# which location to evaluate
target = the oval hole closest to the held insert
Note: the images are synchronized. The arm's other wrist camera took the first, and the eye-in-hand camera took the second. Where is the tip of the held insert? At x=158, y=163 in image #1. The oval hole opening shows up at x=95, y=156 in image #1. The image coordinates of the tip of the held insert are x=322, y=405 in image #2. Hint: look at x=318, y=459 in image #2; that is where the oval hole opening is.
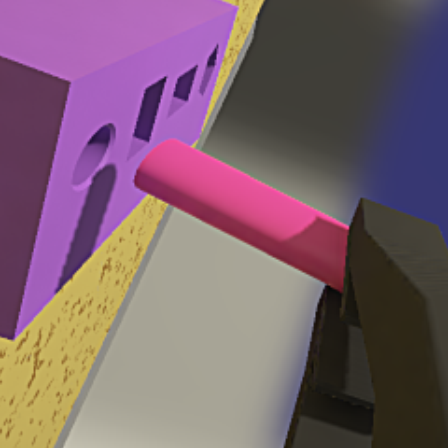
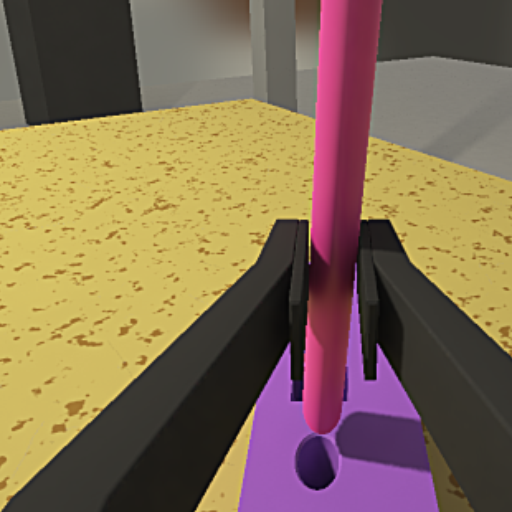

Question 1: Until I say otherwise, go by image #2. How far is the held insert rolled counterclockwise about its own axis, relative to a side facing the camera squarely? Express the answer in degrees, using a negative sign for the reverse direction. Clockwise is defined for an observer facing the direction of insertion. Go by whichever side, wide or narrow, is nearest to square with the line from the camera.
2.4

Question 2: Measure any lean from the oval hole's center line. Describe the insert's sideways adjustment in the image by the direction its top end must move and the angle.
Left, 3.0°

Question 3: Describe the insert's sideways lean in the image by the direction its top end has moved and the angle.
Right, 3.0°

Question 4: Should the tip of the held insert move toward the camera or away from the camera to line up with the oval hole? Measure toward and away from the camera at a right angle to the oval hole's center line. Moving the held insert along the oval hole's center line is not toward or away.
toward

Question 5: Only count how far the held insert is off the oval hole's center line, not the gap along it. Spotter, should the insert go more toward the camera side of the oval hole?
Yes

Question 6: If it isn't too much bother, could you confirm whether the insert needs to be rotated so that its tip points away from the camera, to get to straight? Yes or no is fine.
No

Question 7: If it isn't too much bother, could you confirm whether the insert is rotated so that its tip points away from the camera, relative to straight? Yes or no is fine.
Yes
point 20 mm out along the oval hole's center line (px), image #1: x=207, y=196
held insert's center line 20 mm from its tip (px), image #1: x=254, y=212
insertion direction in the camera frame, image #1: [-0.93, -0.34, -0.14]
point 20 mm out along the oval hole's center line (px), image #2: x=317, y=391
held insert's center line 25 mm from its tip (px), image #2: x=327, y=331
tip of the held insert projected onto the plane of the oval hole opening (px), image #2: x=322, y=432
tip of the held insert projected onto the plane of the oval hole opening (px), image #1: x=112, y=147
